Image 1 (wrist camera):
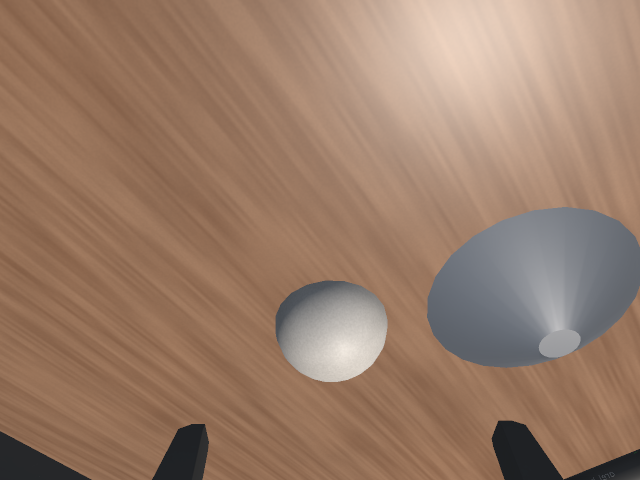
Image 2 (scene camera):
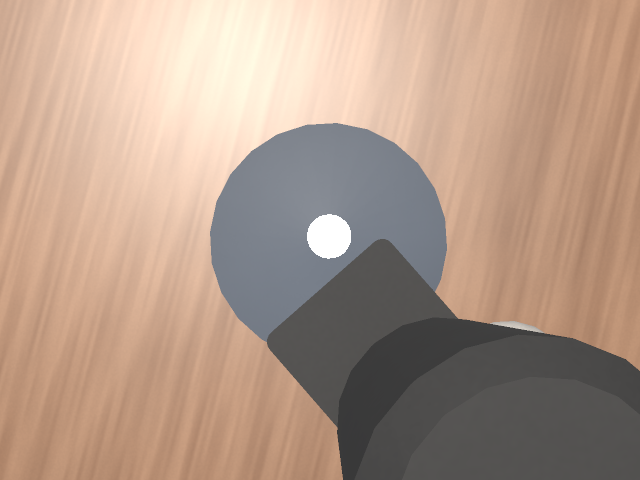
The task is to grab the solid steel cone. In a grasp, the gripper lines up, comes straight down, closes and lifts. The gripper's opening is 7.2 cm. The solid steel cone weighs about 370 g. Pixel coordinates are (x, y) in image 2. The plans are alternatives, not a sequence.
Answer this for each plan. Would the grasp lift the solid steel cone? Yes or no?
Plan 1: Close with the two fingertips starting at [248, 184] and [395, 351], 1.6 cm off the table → No
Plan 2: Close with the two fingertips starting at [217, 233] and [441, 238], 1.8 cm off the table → No
